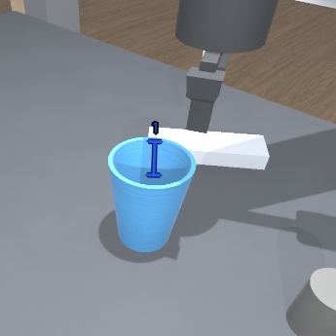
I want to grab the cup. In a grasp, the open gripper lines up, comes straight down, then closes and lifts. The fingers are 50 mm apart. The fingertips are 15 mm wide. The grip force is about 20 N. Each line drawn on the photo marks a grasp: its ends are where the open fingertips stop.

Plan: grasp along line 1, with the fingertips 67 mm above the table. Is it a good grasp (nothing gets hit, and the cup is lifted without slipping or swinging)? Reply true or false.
true
